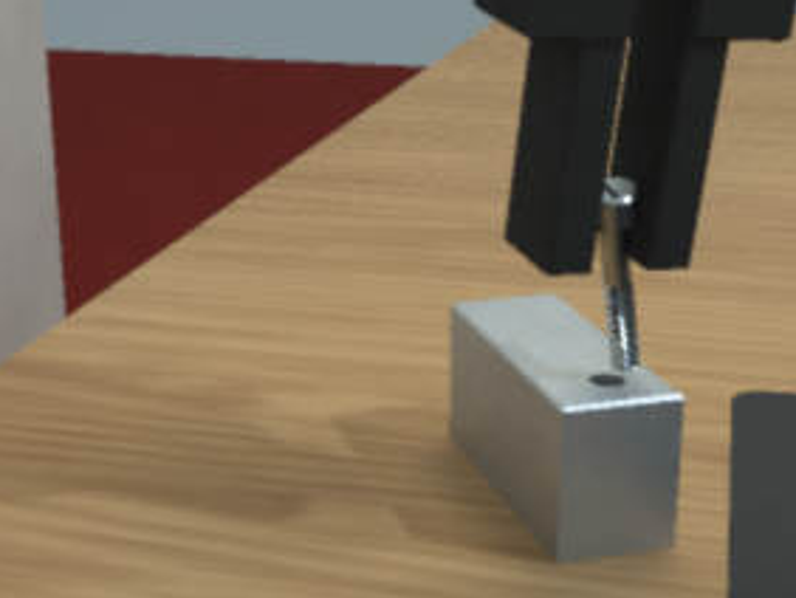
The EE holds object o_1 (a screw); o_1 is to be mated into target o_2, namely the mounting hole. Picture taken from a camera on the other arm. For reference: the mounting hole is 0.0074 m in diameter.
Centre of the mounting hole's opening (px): (607, 380)
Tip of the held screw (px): (625, 365)
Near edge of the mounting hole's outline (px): (607, 387)
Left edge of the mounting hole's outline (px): (588, 379)
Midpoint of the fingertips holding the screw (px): (595, 253)
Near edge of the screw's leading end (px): (625, 373)
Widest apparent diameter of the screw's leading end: 29 px
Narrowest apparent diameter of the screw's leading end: 15 px
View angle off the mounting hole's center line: 69 degrees
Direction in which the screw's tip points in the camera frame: [0.15, 0.84, 0.52]
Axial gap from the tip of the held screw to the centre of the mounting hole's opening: 3.1 mm
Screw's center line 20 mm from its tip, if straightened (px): (630, 270)
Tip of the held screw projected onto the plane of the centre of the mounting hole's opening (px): (625, 379)
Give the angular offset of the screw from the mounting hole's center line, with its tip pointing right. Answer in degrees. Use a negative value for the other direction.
7
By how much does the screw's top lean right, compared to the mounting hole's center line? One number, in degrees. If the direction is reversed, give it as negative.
-7
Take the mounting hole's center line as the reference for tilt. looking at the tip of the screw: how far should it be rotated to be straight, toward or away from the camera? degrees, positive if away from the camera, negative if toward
-12°
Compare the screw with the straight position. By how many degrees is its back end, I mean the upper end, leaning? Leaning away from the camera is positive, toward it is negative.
-12°
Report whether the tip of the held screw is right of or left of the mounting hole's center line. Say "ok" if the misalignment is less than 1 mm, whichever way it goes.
Right
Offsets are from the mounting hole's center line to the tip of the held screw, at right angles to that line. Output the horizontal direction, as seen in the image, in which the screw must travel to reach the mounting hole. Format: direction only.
left
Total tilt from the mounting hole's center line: 14 degrees
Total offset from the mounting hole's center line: 3.7 mm
